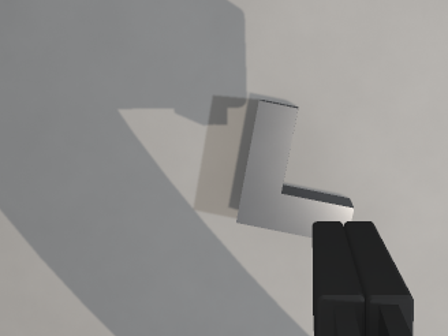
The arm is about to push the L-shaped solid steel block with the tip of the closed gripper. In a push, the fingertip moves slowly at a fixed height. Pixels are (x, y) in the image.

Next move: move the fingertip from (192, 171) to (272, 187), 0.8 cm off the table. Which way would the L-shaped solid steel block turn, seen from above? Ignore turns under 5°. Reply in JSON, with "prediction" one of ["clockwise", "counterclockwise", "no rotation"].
{"prediction": "counterclockwise"}
